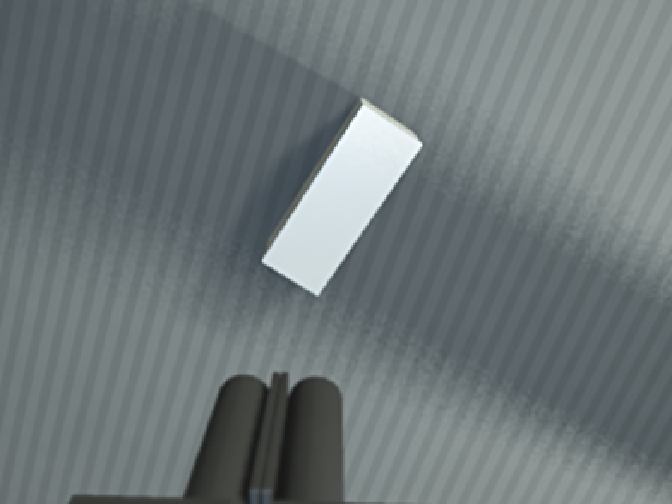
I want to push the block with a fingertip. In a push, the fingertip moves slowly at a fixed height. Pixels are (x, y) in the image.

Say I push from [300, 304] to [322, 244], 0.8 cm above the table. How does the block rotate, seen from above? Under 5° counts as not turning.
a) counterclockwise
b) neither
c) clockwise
b
